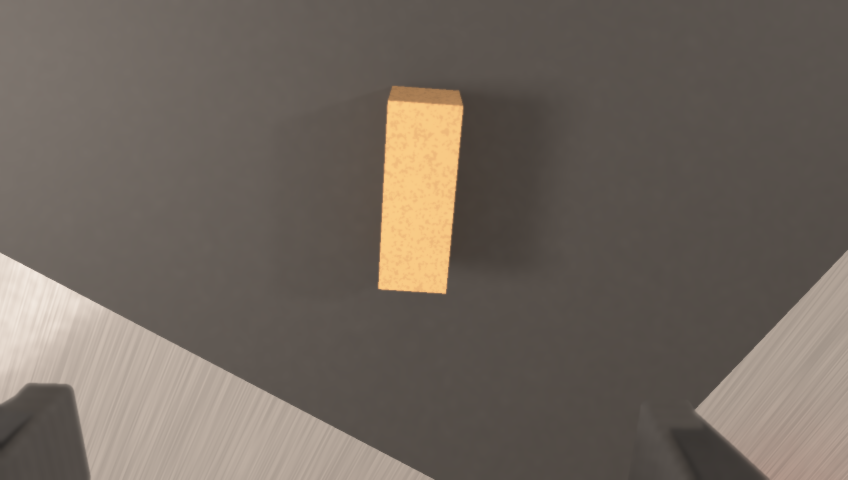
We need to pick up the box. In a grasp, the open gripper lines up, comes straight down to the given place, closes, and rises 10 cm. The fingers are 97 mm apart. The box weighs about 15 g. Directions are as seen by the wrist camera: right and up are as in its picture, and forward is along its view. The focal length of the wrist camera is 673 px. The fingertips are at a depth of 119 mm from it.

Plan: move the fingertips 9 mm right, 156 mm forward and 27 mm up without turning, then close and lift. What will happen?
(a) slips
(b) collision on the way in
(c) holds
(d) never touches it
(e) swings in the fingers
c

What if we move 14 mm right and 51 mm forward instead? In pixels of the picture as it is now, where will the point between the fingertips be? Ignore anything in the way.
(434, 379)

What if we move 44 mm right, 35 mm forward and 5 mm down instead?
(566, 418)

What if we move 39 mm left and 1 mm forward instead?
(142, 438)

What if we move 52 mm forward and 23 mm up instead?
(378, 287)

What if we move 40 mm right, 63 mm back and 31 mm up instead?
(764, 292)

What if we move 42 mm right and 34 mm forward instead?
(560, 395)

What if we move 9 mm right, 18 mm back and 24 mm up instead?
(404, 314)
